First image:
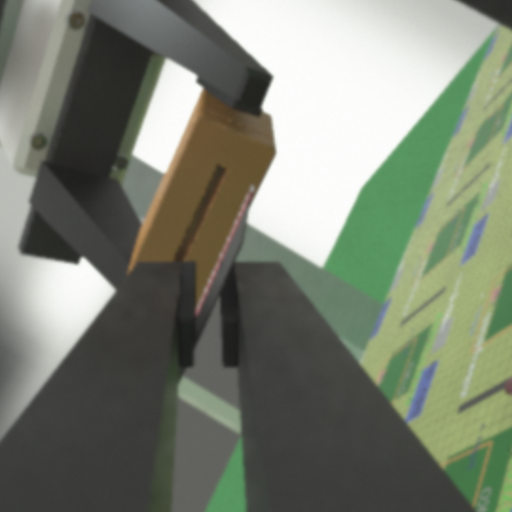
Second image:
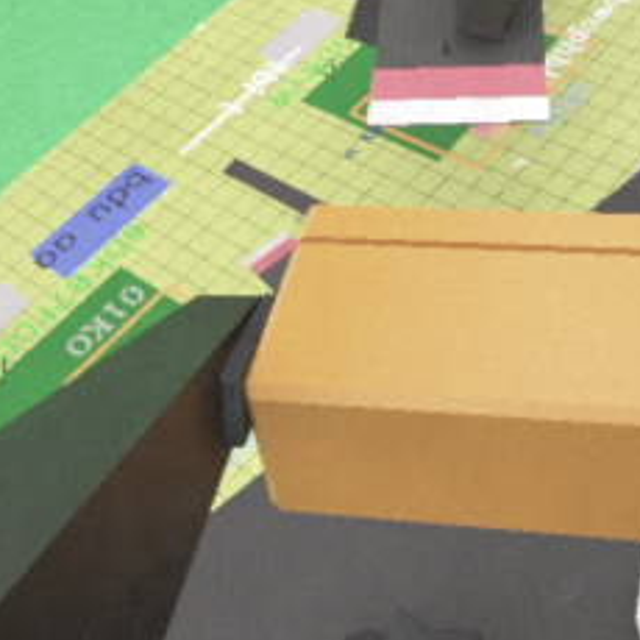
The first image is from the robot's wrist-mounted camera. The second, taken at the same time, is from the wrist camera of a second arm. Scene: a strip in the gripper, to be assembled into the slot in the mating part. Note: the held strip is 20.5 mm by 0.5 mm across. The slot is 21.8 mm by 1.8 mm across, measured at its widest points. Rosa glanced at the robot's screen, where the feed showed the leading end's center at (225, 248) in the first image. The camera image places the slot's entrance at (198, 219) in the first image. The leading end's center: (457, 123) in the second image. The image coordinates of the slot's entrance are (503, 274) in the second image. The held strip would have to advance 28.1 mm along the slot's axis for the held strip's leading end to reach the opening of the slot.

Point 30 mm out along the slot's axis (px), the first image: (188, 294)
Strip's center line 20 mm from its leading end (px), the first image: (213, 292)
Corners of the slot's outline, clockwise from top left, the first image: (218, 165), (227, 169), (179, 269), (171, 266)
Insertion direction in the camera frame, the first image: [0.10, -0.45, 0.89]
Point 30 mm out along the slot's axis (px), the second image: (532, 99)
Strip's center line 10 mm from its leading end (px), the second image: (458, 69)
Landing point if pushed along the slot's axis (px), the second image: (417, 287)
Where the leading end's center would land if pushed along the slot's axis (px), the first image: (227, 184)

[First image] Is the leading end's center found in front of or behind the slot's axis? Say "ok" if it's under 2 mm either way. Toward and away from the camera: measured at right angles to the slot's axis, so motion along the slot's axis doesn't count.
In front

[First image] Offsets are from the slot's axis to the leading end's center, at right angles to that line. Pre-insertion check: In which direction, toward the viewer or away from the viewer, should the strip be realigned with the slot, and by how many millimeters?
Away from the viewer, 7.3 mm

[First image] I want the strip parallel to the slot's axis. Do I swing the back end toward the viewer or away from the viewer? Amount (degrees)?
8° away

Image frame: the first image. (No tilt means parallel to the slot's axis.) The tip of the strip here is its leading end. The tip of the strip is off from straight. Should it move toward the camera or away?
toward

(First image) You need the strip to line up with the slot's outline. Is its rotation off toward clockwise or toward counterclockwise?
It's off toward counterclockwise.

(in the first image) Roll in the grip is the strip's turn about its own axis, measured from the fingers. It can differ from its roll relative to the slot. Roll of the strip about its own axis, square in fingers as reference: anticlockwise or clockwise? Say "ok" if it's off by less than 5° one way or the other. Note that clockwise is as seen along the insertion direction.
Clockwise
